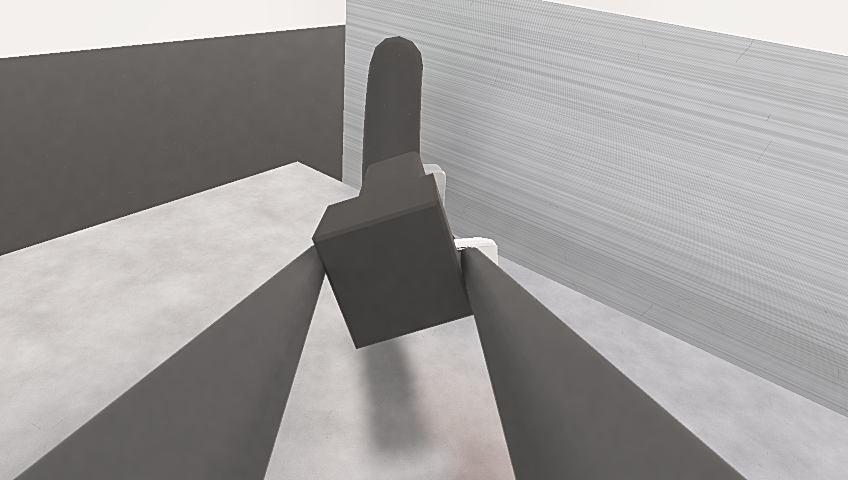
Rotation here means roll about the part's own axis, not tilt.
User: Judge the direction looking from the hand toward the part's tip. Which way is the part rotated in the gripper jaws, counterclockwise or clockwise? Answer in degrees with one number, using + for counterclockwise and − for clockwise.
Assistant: +19
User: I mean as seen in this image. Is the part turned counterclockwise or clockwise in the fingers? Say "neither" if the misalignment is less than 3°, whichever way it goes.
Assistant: counterclockwise
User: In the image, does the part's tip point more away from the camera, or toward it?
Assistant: away
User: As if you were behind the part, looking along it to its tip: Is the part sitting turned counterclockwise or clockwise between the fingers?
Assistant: counterclockwise
